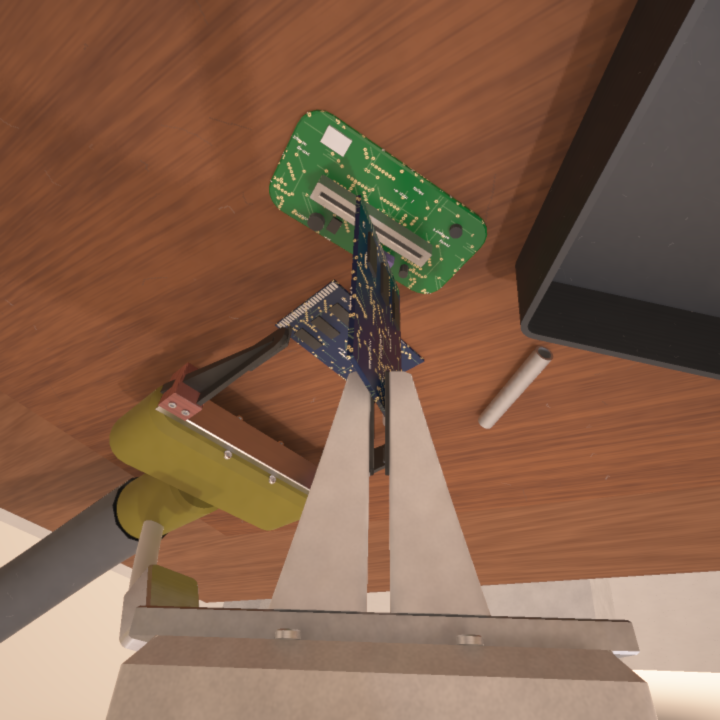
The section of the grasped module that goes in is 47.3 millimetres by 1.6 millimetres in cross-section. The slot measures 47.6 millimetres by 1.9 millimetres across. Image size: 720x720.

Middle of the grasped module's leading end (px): (380, 248)
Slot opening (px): (372, 227)
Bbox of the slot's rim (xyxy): [319, 192, 421, 259]
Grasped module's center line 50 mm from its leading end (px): (379, 356)
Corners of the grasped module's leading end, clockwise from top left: (356, 196), (361, 195), (399, 290), (395, 291)
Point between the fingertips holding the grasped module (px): (379, 374)
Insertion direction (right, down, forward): [0.17, -0.72, 0.67]
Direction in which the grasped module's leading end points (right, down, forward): [0.03, -0.80, 0.59]
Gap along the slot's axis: 17.3 mm
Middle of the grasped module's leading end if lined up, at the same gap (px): (365, 251)
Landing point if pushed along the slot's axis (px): (386, 223)
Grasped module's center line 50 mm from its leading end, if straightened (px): (355, 341)
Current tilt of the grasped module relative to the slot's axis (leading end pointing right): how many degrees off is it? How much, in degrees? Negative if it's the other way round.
-9
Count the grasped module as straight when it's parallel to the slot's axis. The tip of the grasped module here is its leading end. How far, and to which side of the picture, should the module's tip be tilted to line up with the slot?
9° to the right
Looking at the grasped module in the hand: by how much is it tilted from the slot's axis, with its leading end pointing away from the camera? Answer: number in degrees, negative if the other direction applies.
-5
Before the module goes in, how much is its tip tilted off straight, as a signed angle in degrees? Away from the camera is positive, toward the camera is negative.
-5°
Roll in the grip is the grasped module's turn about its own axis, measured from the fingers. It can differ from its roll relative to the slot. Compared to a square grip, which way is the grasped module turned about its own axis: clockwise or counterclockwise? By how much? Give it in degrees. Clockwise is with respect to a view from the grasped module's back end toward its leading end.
Counterclockwise, 18°
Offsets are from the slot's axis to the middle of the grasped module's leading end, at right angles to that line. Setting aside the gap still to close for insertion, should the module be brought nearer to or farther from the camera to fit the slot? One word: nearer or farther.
farther
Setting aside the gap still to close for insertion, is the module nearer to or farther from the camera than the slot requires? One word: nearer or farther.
nearer
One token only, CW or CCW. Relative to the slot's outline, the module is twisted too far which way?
CW
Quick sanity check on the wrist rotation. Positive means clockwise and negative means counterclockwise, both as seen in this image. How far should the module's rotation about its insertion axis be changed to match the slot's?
-41°
